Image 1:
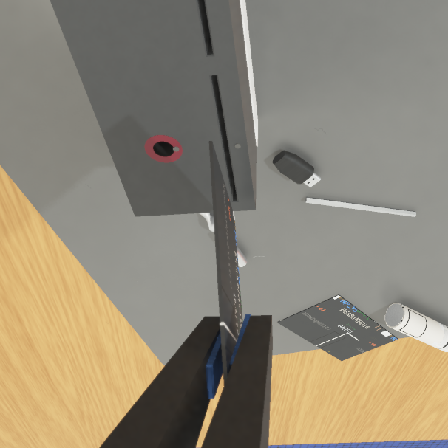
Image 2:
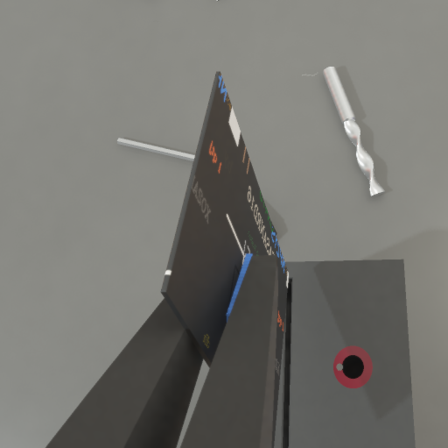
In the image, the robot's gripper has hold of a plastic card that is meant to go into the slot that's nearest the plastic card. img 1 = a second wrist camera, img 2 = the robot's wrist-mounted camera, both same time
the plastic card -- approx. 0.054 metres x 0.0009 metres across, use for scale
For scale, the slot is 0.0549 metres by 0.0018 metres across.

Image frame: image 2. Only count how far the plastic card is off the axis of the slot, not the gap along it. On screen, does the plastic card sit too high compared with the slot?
Yes

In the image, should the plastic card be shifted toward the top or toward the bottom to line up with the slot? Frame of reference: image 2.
Toward the bottom

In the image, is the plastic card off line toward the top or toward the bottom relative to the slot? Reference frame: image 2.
Toward the top

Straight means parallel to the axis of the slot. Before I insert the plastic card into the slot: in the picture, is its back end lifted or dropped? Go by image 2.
Lifted

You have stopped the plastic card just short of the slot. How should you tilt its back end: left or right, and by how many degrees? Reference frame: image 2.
Right, 4°
